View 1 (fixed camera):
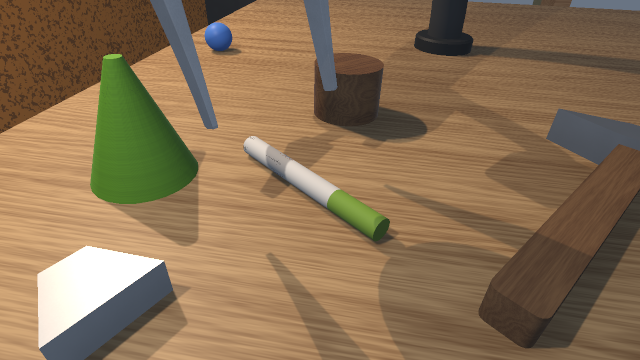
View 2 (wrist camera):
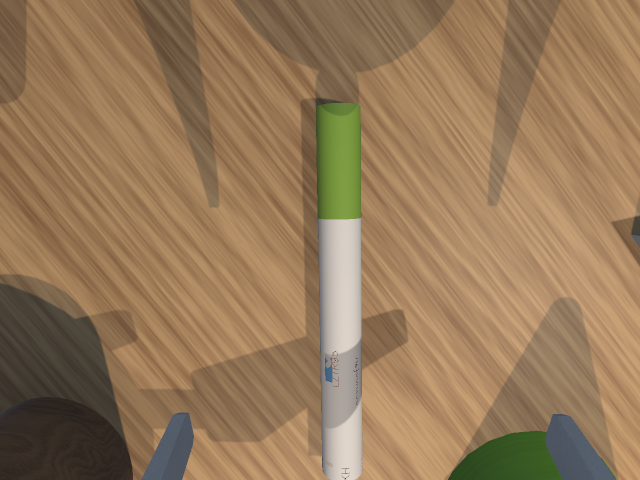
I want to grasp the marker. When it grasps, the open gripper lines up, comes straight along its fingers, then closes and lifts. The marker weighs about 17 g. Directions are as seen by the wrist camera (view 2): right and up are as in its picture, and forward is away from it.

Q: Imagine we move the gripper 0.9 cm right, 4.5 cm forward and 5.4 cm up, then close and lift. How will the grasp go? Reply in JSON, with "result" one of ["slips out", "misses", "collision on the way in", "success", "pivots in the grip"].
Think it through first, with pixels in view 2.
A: Open fingertips: [250, 227] and [507, 226]
Their height above the table: 0.8 cm
Way in: clear.
The fingers overlap it by 1.0 cm from their tips.
Width at the pads: 1.6 cm
Once gripped, the pads press on it about 10° from head-on.
Weight: about 17 g
Center of mass: [340, 296]
The pads can hold that.
Answer: {"result": "success"}
